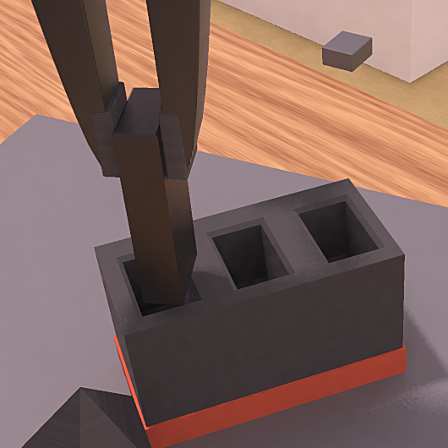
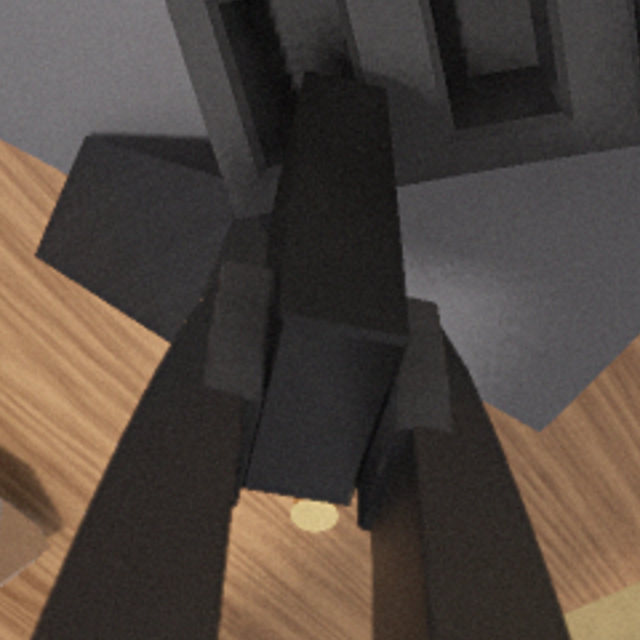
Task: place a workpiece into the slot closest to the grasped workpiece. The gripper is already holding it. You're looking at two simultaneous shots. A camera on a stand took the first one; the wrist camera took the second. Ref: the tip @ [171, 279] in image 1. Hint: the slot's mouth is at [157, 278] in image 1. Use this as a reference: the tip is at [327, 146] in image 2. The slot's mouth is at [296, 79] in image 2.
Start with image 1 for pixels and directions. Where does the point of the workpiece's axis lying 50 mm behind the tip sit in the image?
[155, 182]
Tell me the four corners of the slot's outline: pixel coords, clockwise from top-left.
[121, 259], [172, 244], [196, 298], [141, 313]
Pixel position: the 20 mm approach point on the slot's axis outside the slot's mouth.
[150, 241]
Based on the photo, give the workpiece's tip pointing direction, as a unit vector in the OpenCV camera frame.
[0.06, 0.73, 0.68]
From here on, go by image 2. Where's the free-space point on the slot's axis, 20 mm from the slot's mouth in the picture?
[288, 115]
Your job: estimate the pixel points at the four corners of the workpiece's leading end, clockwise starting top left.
[308, 73], [380, 89], [345, 214], [278, 201]
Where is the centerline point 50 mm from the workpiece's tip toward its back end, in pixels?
[322, 284]
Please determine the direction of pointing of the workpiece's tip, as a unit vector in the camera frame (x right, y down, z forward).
[0.00, -0.64, 0.77]
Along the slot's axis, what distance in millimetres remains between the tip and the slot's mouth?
8.2 mm
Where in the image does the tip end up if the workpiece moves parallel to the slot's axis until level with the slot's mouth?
[329, 131]
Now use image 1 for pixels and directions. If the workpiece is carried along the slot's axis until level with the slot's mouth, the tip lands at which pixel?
[174, 294]
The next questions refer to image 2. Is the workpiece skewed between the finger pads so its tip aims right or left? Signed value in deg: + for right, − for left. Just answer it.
0
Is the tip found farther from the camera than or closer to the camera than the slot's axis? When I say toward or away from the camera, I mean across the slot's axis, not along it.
farther
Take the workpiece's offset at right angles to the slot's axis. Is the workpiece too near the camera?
No
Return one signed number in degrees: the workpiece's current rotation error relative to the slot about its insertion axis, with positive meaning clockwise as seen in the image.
27
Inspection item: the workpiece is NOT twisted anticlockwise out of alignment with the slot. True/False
True
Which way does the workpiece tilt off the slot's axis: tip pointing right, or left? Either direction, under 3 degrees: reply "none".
none
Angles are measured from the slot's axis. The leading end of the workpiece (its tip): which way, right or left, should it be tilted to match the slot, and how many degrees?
Right, 2°
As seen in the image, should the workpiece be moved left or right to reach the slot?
Left
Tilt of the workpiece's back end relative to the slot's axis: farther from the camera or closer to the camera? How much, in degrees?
farther, 1 degree
